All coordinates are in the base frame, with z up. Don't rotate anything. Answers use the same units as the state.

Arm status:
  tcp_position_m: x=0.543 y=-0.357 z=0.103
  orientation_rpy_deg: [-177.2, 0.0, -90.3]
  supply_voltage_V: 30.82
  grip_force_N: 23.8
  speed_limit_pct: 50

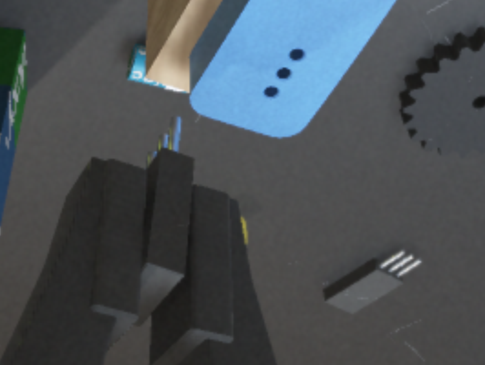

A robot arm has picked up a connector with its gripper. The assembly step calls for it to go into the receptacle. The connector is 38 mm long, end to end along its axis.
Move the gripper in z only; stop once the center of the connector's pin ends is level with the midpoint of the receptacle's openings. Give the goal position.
x=0.543 y=-0.357 z=0.093
